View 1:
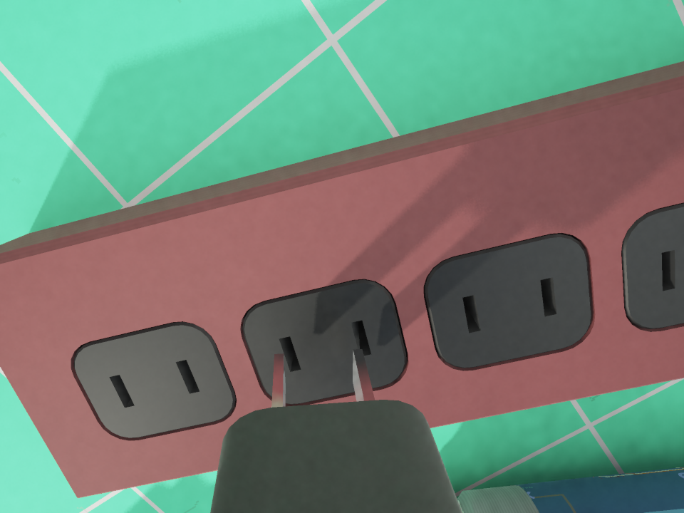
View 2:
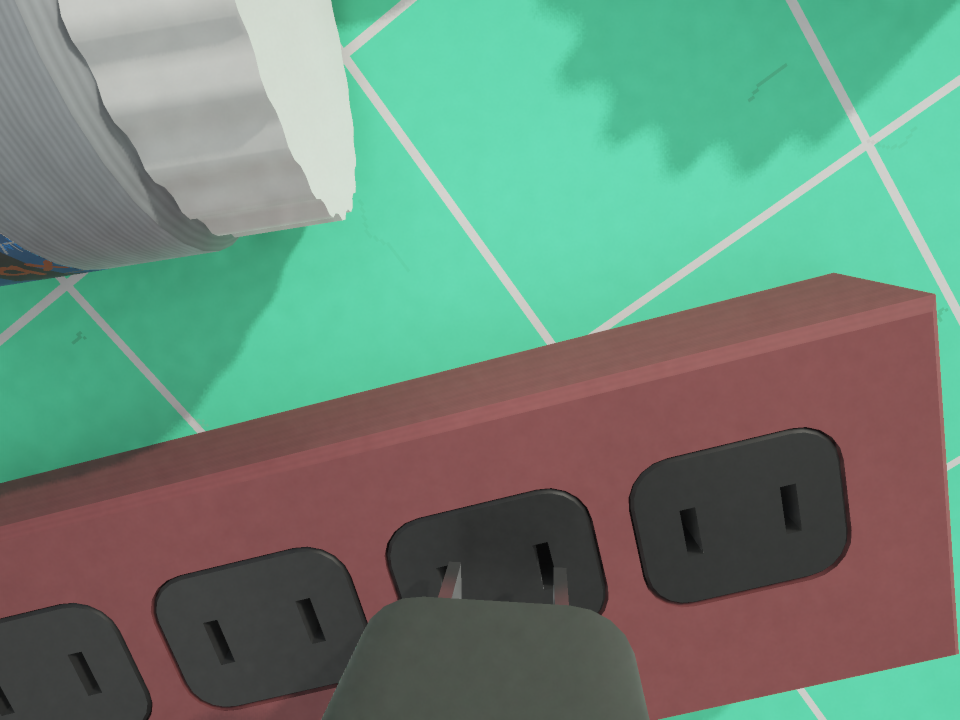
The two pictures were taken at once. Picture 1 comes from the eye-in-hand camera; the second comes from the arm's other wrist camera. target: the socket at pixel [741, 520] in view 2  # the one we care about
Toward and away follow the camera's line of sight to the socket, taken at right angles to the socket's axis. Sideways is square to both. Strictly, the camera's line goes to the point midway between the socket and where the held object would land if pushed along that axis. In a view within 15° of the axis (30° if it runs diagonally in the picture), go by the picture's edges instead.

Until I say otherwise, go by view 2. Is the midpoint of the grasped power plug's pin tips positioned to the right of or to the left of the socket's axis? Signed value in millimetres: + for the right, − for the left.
-29.9

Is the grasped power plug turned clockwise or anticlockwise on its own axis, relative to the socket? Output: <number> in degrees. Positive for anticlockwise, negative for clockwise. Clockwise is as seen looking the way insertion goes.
-14

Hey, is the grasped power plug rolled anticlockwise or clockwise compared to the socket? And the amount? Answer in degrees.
Clockwise, 14°

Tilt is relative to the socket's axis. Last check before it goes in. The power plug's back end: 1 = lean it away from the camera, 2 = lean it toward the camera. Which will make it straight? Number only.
1

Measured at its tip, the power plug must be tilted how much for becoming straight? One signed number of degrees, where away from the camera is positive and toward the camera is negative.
-7°

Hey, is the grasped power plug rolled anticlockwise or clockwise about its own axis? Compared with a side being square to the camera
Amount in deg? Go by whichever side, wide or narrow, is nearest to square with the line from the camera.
Anticlockwise, 5°

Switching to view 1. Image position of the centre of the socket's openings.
(154, 384)

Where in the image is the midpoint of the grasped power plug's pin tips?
(318, 365)

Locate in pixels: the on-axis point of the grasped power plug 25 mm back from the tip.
(331, 502)

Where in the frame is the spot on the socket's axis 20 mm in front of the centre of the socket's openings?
(95, 471)

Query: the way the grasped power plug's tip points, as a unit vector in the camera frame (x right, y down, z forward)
[-0.10, -0.41, 0.91]

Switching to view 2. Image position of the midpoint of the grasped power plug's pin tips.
(507, 587)

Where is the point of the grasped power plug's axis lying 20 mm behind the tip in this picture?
(494, 701)

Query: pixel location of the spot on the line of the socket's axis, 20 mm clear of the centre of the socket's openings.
(828, 625)

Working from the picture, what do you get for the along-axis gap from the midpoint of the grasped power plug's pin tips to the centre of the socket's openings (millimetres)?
4.0 mm

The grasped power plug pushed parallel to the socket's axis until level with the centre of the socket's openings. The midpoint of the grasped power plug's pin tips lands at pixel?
(505, 568)

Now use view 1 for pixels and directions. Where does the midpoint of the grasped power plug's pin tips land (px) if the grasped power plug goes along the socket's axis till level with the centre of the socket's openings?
(320, 353)
